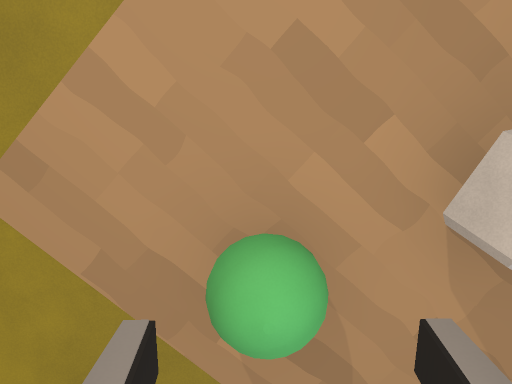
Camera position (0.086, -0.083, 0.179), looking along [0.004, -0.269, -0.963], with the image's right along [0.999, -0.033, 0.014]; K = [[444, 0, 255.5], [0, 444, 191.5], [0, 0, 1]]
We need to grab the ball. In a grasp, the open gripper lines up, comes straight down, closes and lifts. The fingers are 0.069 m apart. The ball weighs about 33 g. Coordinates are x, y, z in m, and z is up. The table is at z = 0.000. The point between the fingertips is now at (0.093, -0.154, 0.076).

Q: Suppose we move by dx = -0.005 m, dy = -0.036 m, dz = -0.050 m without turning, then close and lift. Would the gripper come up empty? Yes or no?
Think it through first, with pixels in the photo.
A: Open fingertips: (177, 348) and (351, 347)
Their height above the table: 0.026 m
Way in: clear.
The fingers overlap it by 0.016 m from their tips.
They meet a corner or a slope.
That's too steep for friction to hold.
Answer: Yes

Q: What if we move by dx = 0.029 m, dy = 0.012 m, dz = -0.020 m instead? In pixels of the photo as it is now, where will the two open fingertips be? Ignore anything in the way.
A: (264, 267) and (490, 266)

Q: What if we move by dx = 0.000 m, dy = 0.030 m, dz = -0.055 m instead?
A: (179, 184) and (367, 184)

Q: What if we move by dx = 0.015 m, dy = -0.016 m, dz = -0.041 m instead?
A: (224, 314) and (413, 313)
